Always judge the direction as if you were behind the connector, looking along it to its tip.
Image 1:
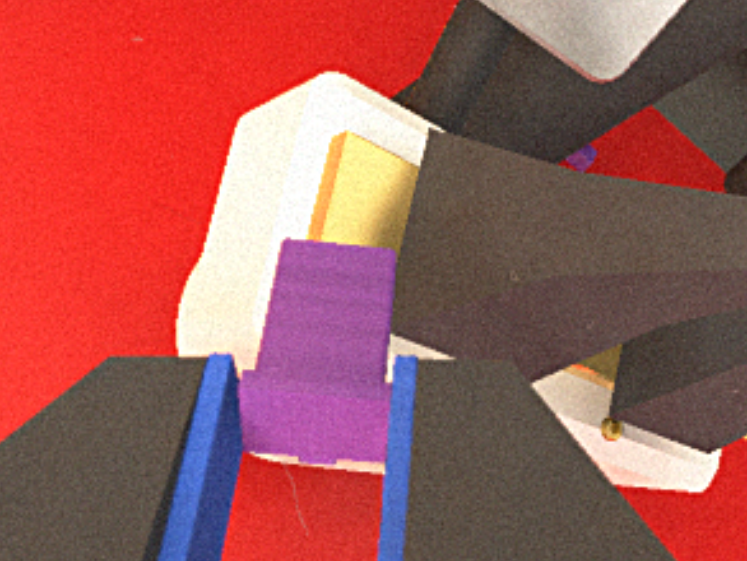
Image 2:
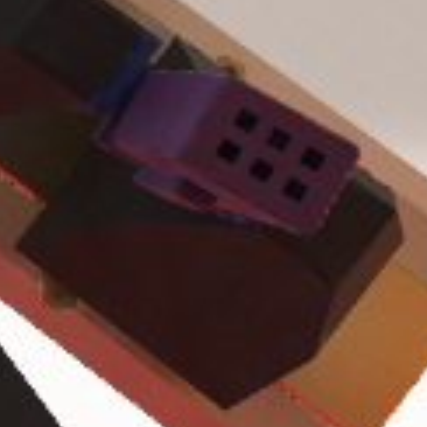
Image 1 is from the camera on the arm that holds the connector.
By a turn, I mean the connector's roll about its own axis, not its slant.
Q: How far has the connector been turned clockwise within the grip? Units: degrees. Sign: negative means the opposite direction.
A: 7
